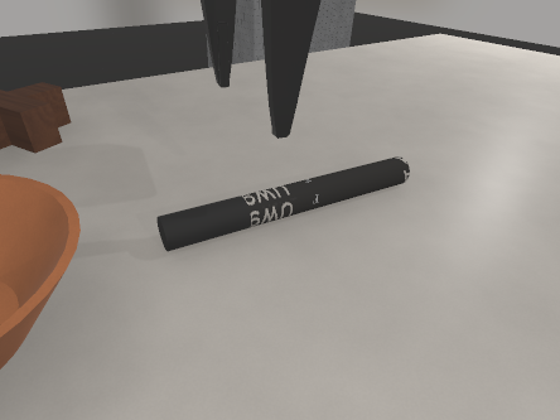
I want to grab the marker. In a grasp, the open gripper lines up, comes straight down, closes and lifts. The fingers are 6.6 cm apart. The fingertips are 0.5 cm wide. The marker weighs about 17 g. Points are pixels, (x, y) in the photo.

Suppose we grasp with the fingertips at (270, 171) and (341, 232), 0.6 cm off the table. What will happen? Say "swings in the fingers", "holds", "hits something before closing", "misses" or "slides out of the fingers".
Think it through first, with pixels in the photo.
Way in: clear.
The fingers overlap it by 1.0 cm from their tips.
Width at the pads: 1.5 cm
Once gripped, the pads press on it head-on.
Weight: about 17 g
Center of mass: (296, 198), 0.5 cm horizontally from the middle of where it's gripped
The pads can hold that.
Answer: holds
